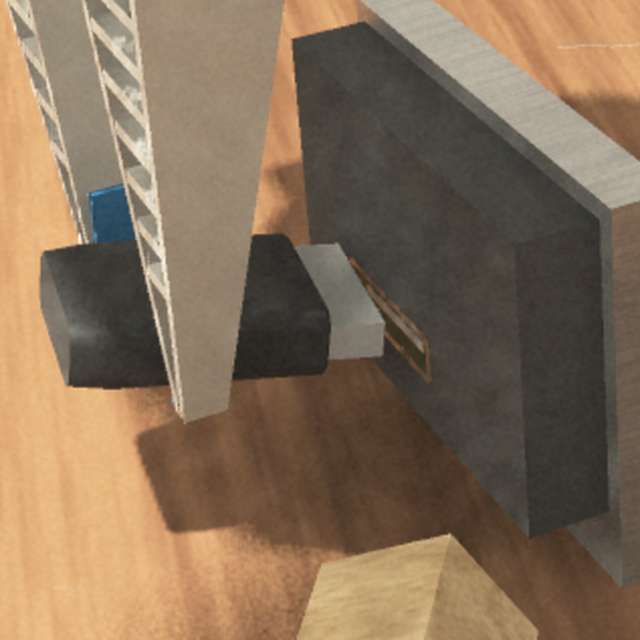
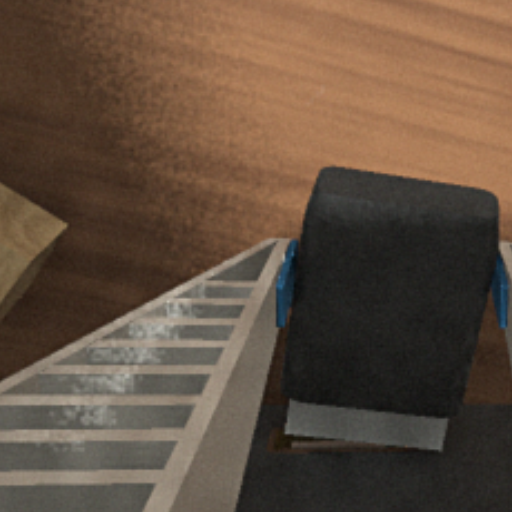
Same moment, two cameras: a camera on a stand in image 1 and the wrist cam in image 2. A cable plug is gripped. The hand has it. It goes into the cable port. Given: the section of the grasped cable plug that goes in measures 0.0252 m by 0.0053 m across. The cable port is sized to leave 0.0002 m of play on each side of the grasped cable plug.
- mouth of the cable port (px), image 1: (389, 318)
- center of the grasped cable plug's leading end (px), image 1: (361, 298)
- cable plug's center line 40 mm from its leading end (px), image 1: (86, 315)
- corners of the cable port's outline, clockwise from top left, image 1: (352, 264), (425, 341), (427, 376), (355, 297)
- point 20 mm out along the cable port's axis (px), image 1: (261, 356)
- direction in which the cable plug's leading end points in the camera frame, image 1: [0.94, -0.02, 0.33]
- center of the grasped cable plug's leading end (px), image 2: (364, 432)
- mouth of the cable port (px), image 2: (353, 439)
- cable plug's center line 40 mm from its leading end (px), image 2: (404, 218)
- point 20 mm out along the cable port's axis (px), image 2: (354, 329)
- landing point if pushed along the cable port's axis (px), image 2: (364, 450)
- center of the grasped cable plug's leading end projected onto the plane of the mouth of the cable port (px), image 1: (381, 292)
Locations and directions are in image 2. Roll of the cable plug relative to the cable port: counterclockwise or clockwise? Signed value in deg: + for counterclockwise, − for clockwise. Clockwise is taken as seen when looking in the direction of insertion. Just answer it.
0
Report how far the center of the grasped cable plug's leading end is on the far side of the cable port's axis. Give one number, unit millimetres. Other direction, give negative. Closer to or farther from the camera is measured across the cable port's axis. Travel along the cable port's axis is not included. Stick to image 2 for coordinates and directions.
-3.6
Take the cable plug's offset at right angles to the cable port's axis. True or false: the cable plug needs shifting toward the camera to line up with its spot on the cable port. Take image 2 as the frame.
False
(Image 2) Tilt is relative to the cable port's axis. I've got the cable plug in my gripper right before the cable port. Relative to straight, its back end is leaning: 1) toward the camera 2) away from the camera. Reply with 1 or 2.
1
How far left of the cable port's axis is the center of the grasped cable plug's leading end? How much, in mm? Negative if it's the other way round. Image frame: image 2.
-1.9
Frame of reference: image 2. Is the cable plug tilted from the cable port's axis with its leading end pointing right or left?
left
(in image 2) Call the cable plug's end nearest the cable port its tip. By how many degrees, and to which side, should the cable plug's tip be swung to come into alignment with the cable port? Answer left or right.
8 degrees, right
